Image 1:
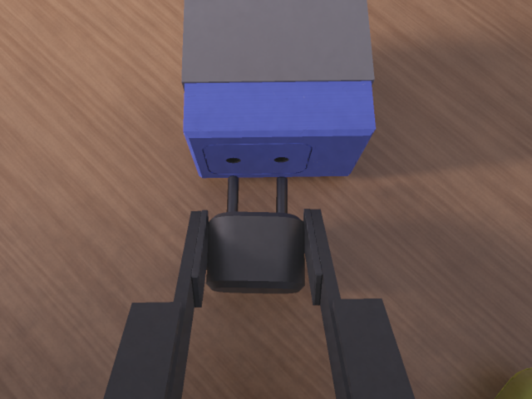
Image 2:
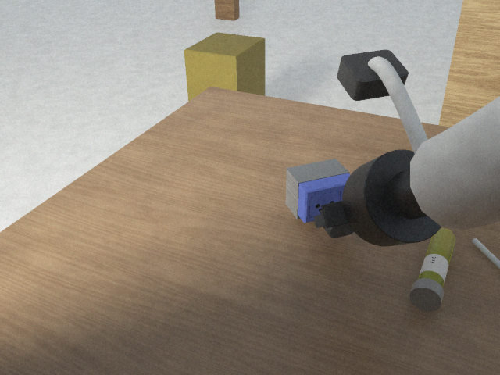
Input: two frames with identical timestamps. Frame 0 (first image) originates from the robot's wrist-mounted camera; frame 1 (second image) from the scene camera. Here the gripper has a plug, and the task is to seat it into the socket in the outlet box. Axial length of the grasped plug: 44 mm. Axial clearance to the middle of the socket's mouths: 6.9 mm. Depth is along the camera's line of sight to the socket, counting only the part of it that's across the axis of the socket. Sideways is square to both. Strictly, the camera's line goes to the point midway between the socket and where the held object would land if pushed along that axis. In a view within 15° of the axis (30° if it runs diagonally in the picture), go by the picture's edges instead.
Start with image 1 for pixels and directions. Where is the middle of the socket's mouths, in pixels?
[257, 160]
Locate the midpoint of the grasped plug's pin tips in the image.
[257, 177]
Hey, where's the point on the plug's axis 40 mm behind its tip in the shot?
[255, 279]
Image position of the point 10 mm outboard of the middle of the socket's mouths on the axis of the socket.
[257, 184]
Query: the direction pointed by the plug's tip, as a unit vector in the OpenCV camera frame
[0.02, -0.96, 0.29]
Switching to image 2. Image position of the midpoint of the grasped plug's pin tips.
[327, 208]
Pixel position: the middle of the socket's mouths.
[324, 204]
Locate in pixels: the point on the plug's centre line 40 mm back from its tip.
[342, 227]
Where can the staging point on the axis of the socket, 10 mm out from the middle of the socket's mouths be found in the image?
[328, 208]
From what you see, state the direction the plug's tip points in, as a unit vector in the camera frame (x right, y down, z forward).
[-0.30, -0.51, 0.81]
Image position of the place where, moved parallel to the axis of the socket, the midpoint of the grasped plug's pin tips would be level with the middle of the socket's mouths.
[324, 205]
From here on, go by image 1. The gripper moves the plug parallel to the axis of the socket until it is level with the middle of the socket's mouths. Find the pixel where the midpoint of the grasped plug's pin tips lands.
[257, 161]
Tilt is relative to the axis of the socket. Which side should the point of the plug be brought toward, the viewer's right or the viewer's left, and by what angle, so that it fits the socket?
The viewer's left, 2°
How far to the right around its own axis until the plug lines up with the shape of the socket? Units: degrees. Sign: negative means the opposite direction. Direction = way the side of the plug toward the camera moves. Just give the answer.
0
